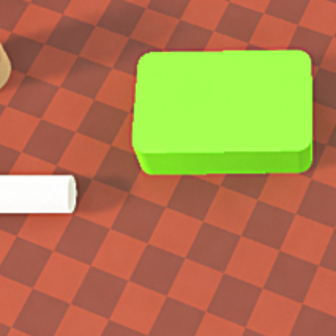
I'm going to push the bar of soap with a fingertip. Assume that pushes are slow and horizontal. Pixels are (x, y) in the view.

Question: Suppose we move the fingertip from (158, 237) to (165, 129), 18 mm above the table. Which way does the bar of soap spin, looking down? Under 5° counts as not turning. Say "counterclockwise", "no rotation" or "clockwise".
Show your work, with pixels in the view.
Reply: In the view, it goes mostly up.
The center of mass is at (225, 112). Projected to the push's height, it's at (224, 105).
The push's line passes left of the center of mass.
Pushing up, left of the center of mass, turns it clockwise.
Answer: clockwise
